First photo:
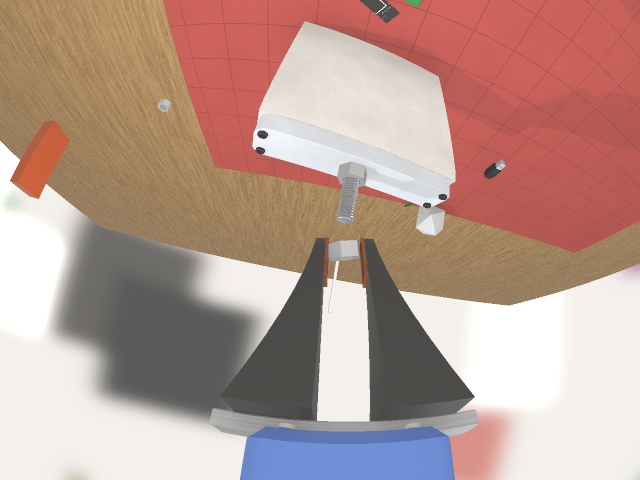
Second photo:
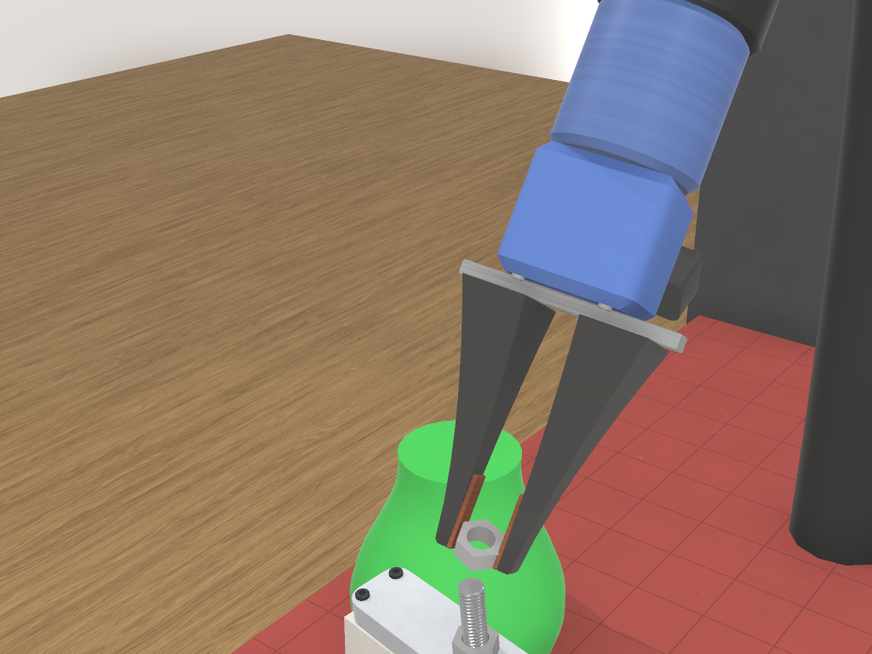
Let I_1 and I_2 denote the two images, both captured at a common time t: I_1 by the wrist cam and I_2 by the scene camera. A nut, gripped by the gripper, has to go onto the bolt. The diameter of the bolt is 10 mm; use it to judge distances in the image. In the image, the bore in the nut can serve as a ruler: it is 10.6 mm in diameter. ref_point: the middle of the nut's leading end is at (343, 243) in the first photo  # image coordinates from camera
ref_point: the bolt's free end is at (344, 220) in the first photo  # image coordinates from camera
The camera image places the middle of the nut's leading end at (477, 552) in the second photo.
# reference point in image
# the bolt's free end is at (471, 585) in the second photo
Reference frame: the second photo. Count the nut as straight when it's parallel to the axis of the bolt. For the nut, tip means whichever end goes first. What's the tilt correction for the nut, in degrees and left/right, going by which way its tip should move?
11.4° right
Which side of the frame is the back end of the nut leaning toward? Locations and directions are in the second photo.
Right
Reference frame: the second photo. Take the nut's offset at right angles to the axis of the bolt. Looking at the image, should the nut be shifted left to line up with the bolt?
Yes
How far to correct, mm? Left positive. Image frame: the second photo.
3 mm
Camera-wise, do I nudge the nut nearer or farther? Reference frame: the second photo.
nearer
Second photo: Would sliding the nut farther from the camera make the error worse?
Yes
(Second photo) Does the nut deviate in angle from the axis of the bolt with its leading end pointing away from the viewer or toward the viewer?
away
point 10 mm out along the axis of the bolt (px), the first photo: (341, 237)
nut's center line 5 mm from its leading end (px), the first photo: (344, 252)
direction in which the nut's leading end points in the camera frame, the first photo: [-0.09, -0.98, 0.20]
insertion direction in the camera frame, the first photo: [0.19, -0.95, 0.26]
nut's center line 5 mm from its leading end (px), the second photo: (479, 543)
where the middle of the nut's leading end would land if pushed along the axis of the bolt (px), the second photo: (479, 581)
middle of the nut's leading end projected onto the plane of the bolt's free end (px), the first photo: (348, 219)
